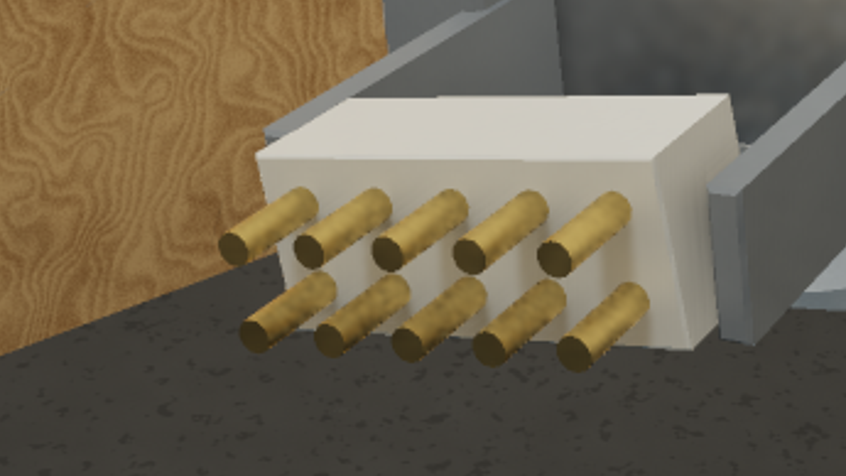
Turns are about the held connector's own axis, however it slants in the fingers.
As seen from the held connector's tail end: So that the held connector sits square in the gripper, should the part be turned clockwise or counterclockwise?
counterclockwise
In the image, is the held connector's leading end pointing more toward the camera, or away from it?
toward
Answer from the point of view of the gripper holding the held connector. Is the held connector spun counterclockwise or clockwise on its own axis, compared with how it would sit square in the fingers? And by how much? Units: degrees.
clockwise, 6°
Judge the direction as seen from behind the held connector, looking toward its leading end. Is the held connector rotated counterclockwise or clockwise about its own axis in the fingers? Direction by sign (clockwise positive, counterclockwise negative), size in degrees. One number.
6
